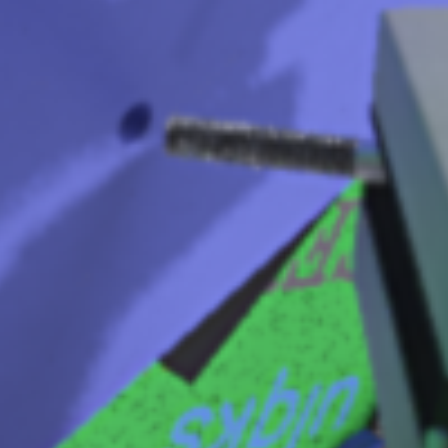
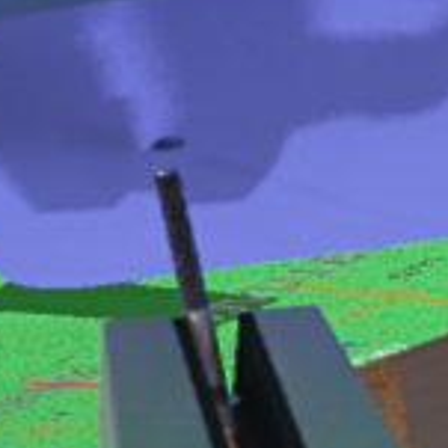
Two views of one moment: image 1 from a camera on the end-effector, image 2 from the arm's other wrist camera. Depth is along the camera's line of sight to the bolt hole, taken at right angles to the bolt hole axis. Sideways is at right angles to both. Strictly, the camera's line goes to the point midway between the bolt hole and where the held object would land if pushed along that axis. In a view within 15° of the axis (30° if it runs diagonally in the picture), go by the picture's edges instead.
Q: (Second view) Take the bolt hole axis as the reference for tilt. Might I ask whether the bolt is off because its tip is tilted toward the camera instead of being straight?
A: Yes
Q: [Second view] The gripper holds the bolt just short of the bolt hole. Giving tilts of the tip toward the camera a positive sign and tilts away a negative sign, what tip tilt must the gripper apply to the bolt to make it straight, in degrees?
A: -25.0°
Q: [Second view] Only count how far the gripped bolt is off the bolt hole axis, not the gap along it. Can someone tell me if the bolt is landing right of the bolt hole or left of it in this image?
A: It's landing left of it.
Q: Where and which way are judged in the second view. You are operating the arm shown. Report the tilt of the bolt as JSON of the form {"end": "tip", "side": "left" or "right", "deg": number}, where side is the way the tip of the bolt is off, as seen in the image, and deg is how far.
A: {"end": "tip", "side": "left", "deg": 6.1}
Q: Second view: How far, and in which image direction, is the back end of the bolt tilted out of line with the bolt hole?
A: 6.1° to the right
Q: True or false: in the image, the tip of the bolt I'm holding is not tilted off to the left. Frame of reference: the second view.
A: False
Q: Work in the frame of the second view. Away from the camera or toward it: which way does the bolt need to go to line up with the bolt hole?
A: toward
